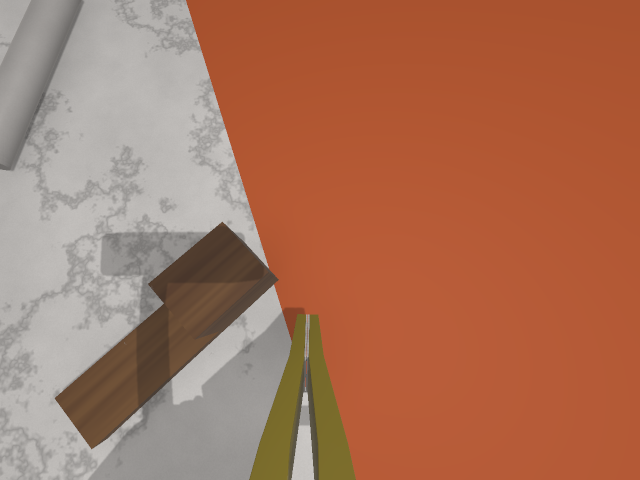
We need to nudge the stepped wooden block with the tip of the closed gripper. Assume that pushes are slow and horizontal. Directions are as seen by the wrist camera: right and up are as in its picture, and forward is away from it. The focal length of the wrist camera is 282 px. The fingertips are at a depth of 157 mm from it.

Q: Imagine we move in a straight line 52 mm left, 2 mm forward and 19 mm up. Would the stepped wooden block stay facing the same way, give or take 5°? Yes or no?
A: No

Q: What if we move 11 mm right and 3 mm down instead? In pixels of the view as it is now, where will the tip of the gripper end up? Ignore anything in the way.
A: [326, 335]

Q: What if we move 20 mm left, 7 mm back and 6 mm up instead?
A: [268, 323]

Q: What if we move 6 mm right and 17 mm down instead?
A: [318, 360]
